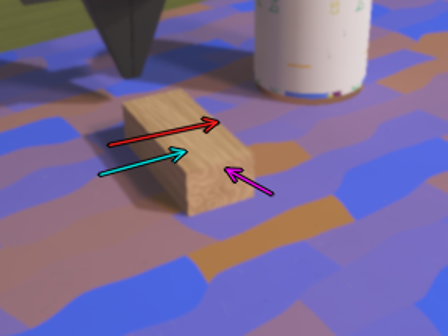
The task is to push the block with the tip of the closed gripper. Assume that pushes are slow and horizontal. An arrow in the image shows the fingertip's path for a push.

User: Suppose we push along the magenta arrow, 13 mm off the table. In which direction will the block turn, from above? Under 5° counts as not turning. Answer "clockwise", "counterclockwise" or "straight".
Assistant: straight
